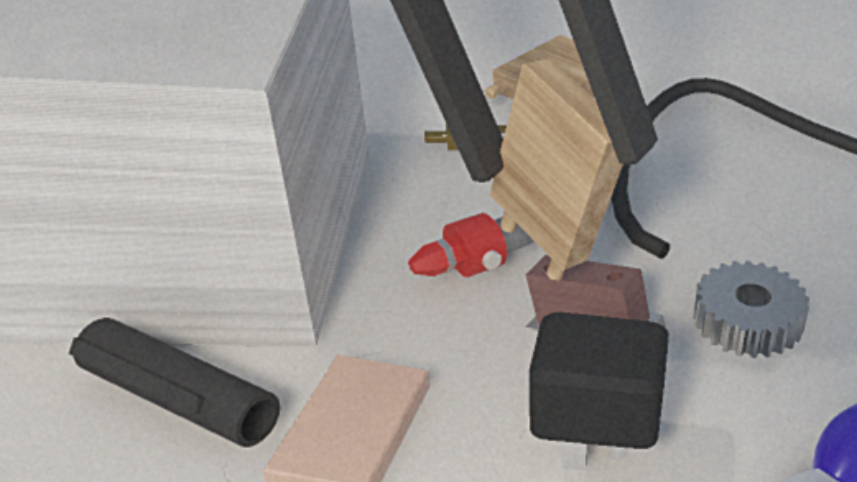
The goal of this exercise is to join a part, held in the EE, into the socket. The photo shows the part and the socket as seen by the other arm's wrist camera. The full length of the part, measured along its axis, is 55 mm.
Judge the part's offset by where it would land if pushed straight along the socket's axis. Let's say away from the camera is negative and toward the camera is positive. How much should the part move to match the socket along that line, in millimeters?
+6 mm
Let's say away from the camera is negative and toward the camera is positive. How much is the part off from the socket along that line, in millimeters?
-6 mm
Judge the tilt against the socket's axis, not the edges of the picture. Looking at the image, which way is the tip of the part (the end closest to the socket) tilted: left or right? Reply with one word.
left
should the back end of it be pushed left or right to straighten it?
left
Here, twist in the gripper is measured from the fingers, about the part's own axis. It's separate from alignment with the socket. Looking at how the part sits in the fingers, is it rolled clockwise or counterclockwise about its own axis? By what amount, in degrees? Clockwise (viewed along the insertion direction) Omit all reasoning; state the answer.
Clockwise, 19 degrees
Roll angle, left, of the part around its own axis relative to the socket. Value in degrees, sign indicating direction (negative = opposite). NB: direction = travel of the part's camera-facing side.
18
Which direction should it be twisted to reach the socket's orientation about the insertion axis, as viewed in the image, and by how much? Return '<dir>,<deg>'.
counterclockwise,18
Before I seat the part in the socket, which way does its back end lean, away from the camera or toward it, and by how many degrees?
Toward the camera, by 17 degrees.
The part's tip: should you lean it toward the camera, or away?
toward
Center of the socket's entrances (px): (582, 271)
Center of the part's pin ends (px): (530, 251)
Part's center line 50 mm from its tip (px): (573, 114)
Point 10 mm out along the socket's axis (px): (576, 242)
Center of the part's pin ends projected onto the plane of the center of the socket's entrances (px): (536, 272)
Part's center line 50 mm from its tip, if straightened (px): (489, 88)
